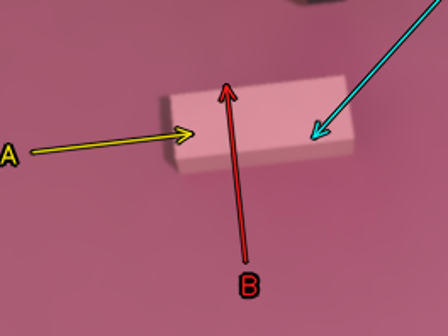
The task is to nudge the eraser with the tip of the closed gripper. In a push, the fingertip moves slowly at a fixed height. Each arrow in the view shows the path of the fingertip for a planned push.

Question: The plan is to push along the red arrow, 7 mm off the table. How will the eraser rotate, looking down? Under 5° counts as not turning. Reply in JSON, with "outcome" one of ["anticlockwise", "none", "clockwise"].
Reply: {"outcome": "clockwise"}
